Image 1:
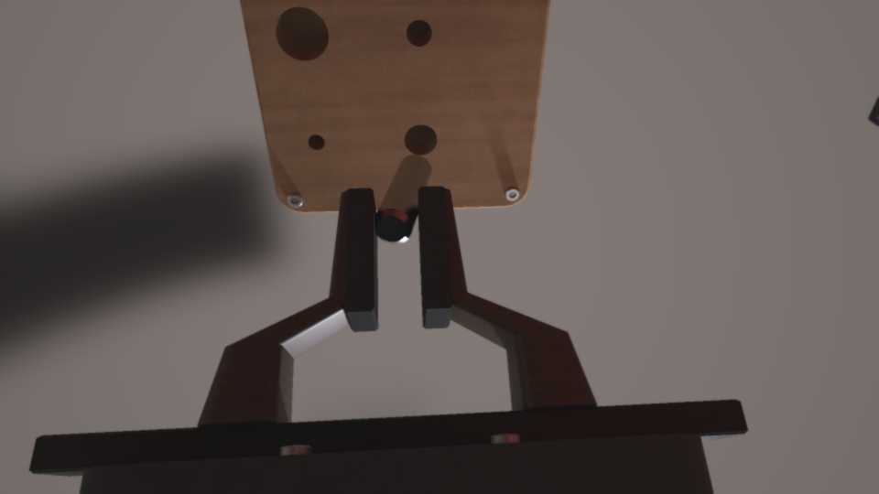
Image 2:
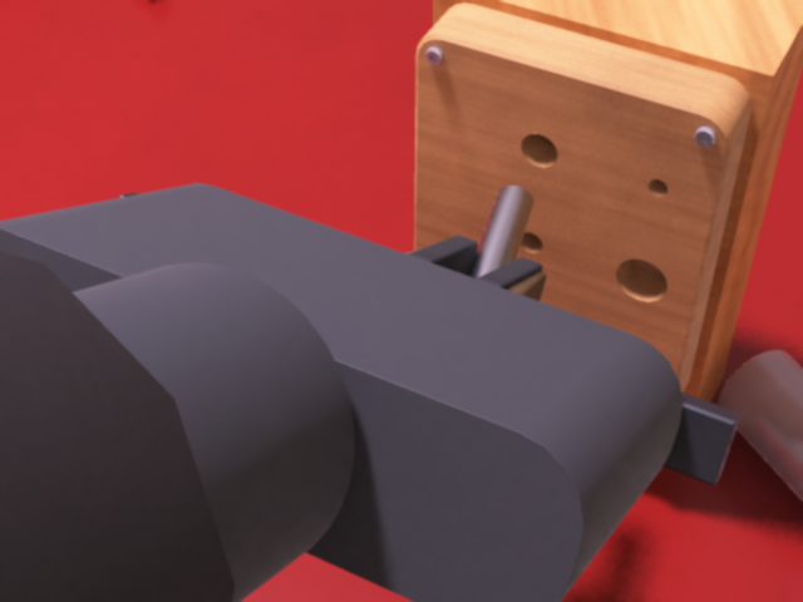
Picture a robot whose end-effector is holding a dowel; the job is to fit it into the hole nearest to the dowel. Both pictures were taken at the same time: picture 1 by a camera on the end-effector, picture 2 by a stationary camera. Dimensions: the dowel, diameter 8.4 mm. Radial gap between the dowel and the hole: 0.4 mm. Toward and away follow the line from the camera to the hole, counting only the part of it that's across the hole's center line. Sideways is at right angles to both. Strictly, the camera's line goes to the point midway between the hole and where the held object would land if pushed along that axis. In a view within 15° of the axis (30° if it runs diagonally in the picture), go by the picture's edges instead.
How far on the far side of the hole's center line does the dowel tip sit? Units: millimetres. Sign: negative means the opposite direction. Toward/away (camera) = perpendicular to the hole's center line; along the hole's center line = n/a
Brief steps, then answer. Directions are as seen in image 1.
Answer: Image 1: tip at (416, 168), hole at (420, 140)
Image 2: tip at (516, 196), hole at (539, 150)
Let g be the gap along the axis, d the offset away from image 1's camera, and s the offset to the right in image 1
s ≈ -1.9 mm
In image 1 it looks 6.9 mm out along the axis: 0.42 g + 0.91 d + 0.01 s = 6.9
In image 2 it looks 11.0 mm out along the axis: 0.67 g - 0.66 d + 0.33 s = 11.0
Solving: g = 17.1 mm, d = -0.3 mm
So: -0.3
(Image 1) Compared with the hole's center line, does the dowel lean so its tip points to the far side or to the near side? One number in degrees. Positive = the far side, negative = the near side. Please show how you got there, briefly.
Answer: Tip at (416, 168)
30 mm back along its center line: (393, 224)
If it were straight, that would be at (420, 235)
The difference has a component of 10.6 px to the near side
At about 3.98 px/mm, that's 10.6 / 3.98 = 2.7 mm
Its back end leans asin(2.7 / 30) = 5° that way, so its tip points to the far side
So: +5
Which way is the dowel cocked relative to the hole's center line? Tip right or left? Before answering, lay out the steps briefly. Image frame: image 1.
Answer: Tip at (416, 168)
30 mm back along its center line: (393, 224)
If it were straight, that would be at (420, 235)
The difference has a component of 26.3 px left
At about 4.79 px/mm, that's 26.3 / 4.79 = 5.5 mm
Its back end leans asin(5.5 / 30) = 11° that way, so its tip points right
So: right
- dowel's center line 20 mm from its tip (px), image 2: (494, 260)
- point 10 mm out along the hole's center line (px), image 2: (521, 175)
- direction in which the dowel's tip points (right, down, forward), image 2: [0.29, -0.73, 0.62]
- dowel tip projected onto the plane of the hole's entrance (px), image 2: (546, 153)
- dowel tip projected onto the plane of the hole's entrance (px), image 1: (414, 140)
